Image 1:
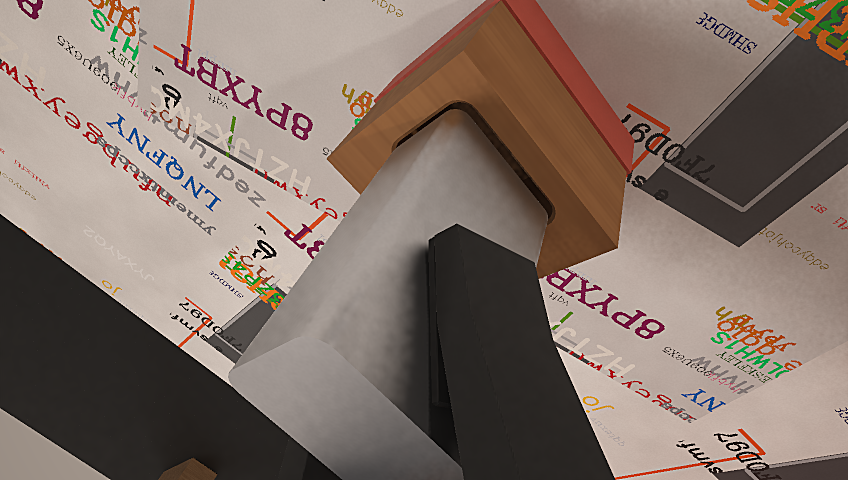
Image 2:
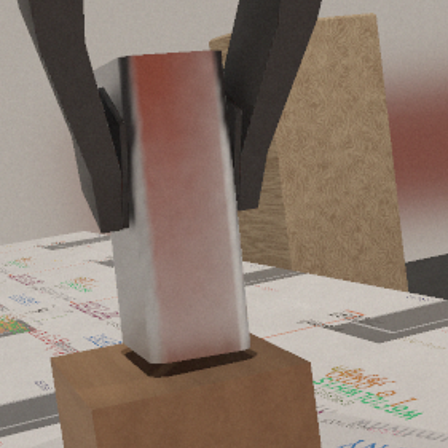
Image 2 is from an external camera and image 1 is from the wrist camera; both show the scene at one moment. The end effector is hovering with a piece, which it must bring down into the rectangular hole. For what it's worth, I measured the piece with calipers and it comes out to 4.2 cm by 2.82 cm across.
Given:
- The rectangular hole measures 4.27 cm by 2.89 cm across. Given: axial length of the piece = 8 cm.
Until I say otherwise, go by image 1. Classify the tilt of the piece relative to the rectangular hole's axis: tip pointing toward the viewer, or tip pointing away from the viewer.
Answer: Away
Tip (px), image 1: (468, 188)
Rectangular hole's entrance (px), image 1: (472, 182)
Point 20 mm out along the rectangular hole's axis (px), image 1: (451, 225)
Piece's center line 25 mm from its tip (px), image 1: (443, 242)
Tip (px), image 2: (183, 344)
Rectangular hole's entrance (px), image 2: (186, 352)
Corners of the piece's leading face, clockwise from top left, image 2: (119, 340), (209, 326), (255, 348), (153, 365)
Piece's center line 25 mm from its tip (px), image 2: (174, 256)
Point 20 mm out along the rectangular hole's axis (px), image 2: (176, 283)
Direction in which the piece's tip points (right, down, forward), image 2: [0.10, 0.99, 0.08]
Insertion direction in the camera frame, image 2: [0.13, 0.99, 0.11]
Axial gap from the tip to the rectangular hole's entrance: 2.6 mm
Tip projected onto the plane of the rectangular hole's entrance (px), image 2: (185, 353)
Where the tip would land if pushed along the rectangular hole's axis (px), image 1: (471, 183)

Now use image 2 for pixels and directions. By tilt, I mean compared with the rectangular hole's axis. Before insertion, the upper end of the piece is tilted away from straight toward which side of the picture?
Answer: Right

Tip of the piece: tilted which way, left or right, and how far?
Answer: 2.0° to the left
